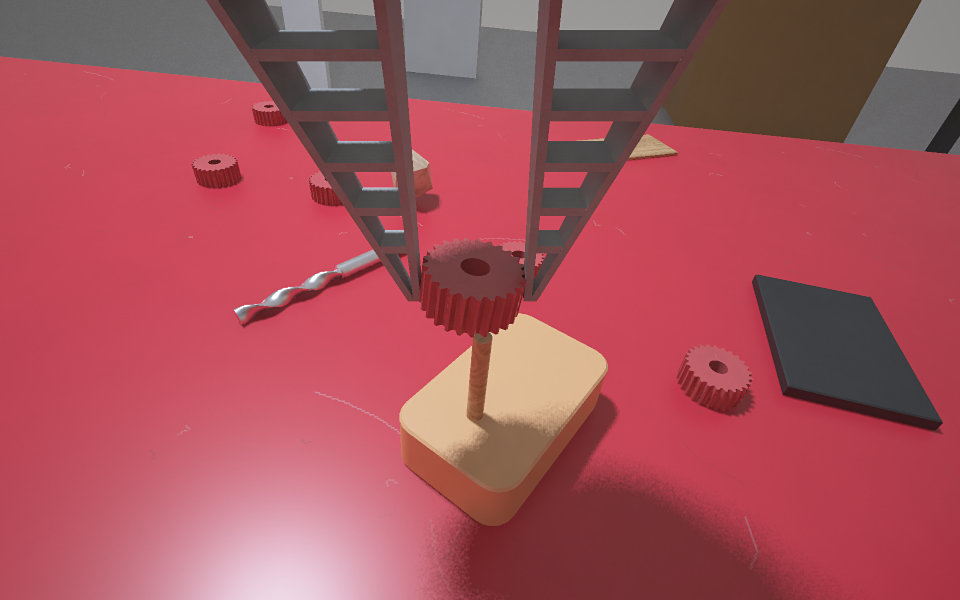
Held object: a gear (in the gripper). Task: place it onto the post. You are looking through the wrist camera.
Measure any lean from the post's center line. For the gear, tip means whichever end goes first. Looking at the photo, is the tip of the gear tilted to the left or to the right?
To the left.

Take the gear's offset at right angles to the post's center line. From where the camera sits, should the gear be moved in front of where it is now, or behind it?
behind

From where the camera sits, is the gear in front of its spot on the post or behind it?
in front

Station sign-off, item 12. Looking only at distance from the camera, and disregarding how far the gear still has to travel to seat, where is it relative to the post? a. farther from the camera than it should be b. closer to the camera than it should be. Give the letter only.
b

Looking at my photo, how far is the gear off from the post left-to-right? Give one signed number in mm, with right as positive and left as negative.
-5 mm

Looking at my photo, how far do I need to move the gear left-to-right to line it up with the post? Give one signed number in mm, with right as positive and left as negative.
+5 mm

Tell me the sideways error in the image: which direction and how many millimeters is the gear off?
Left, 5 mm
